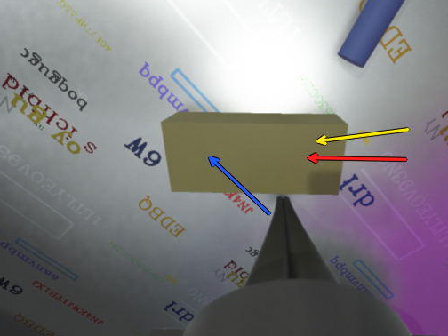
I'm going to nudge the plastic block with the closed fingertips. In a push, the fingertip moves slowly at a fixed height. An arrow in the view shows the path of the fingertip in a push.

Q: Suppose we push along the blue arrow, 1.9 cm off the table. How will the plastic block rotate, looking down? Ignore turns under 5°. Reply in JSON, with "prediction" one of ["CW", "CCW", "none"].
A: {"prediction": "CW"}
